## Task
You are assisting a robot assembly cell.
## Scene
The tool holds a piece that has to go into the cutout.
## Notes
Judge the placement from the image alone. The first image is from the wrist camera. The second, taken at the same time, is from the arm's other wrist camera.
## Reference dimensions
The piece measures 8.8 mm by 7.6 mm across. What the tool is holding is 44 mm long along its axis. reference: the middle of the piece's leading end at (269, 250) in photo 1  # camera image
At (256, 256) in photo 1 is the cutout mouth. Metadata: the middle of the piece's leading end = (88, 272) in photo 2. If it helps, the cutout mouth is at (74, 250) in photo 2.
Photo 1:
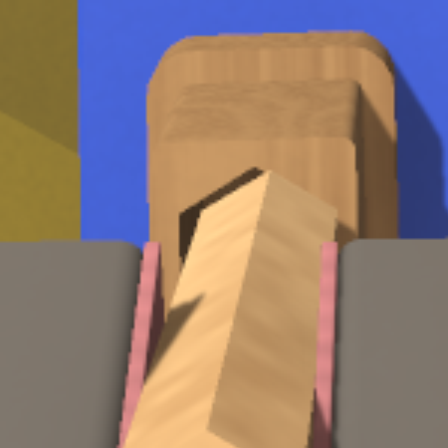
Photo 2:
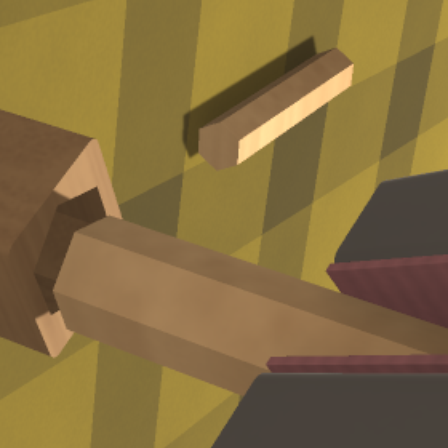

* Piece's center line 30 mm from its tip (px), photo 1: (230, 429)
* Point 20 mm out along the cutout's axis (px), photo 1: (230, 365)
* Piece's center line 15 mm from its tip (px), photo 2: (270, 337)
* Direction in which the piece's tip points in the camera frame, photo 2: [-0.86, -0.32, 0.40]
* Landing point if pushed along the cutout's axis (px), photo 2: (69, 265)
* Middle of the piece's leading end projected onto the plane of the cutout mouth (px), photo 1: (271, 242)

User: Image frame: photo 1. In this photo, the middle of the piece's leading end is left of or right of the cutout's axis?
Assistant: Right

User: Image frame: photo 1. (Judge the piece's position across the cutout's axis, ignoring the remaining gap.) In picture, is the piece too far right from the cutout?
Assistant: Yes
